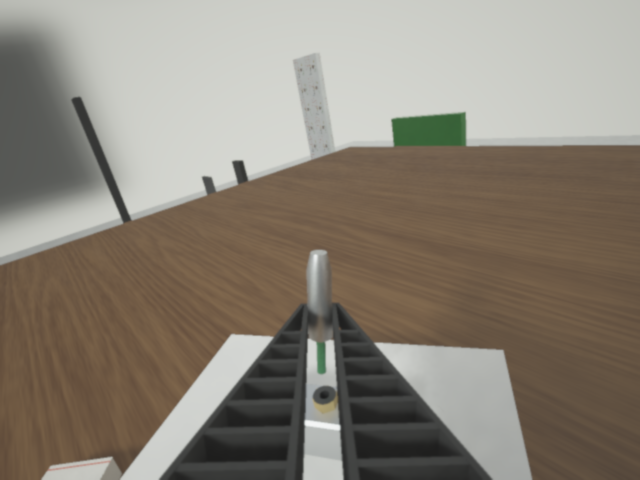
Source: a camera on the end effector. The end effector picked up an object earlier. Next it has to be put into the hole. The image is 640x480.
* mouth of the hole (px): [324, 394]
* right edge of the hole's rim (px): [329, 393]
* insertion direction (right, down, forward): [0.18, 0.91, 0.39]
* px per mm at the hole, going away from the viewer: 1.8
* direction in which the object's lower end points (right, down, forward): [0.02, 0.96, 0.28]
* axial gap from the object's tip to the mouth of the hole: 6.6 mm
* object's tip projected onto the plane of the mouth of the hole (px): [324, 384]
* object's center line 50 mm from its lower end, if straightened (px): [298, 271]
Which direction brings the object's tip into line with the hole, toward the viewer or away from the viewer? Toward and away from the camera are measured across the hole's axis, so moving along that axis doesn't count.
toward
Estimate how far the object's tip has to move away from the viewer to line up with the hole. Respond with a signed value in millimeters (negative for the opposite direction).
-5.8
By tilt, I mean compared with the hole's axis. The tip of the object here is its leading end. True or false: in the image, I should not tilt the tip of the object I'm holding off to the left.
True
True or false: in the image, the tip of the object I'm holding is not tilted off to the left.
False
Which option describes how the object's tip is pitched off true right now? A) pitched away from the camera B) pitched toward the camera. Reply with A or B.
B
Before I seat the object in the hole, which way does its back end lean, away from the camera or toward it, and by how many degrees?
Away from the camera, by 5 degrees.
